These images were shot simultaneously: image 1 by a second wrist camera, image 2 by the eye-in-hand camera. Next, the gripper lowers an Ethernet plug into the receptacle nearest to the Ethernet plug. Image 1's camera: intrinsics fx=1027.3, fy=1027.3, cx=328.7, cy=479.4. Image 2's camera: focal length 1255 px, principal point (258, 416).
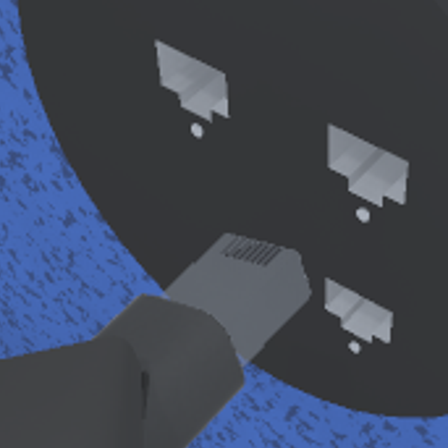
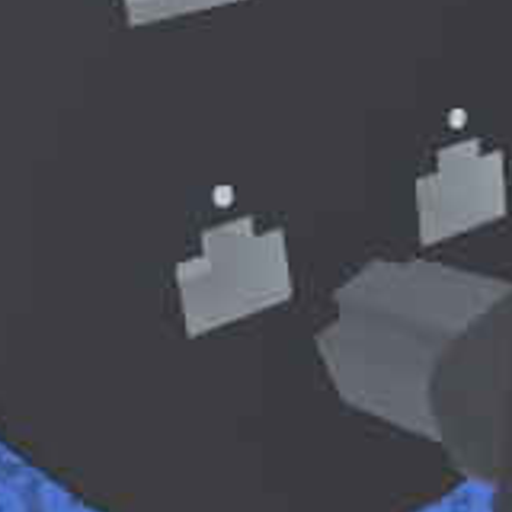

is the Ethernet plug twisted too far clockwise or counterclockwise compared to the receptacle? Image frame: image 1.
counterclockwise

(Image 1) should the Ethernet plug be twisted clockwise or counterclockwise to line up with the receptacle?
clockwise
